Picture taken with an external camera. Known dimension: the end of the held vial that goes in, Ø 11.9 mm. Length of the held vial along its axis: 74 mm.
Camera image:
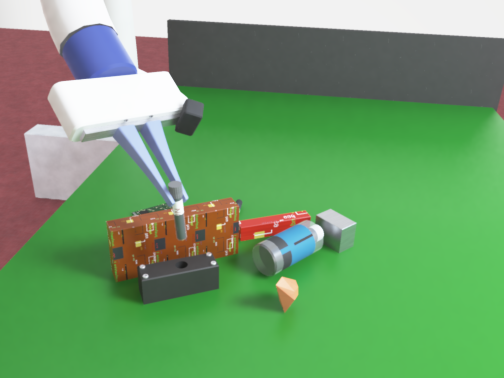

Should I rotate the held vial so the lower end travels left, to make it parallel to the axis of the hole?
Yes

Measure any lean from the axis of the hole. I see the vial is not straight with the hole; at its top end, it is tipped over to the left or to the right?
It is tipped to the left.

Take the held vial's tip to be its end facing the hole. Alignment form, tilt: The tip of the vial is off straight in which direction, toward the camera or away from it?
The tip is off straight by 4° away from the camera.

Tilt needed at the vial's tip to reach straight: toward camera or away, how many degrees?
Toward, 4°
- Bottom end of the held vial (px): [181, 237]
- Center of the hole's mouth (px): [181, 264]
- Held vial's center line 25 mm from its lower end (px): [179, 220]
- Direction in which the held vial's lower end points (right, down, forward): [0.03, 0.85, 0.53]
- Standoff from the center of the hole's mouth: 38 mm
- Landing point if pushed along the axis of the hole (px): [182, 264]
